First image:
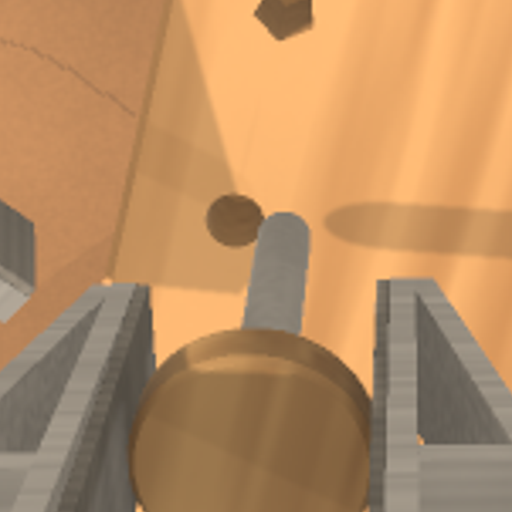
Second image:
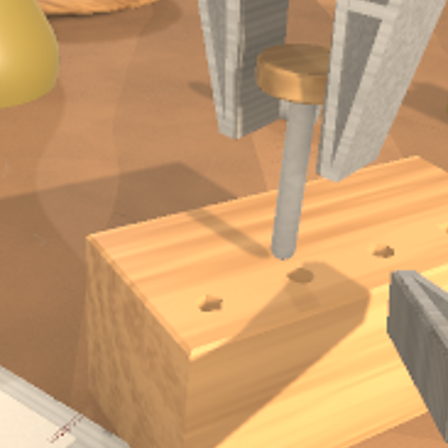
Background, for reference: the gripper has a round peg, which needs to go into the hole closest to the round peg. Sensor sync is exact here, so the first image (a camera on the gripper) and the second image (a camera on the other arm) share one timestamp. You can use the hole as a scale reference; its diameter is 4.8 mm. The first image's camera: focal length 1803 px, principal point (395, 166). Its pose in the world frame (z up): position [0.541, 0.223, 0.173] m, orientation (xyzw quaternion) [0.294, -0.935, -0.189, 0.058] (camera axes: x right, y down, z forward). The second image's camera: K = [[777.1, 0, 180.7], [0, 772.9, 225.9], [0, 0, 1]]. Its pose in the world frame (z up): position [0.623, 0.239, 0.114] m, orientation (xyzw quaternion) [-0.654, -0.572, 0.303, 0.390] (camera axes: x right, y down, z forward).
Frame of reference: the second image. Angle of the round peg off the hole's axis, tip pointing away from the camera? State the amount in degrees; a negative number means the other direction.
0
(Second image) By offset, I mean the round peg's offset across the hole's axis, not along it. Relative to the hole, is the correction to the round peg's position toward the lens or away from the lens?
Toward the lens
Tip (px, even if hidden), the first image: (285, 226)
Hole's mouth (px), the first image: (235, 220)
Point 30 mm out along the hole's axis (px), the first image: (196, 407)
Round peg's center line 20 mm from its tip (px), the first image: (269, 344)
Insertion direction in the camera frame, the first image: [0.00, -0.39, 0.92]
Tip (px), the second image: (281, 257)
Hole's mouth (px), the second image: (300, 275)
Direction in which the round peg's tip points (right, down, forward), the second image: [-0.05, 0.86, 0.51]
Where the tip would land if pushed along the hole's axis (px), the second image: (280, 265)
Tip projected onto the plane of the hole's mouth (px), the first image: (286, 219)
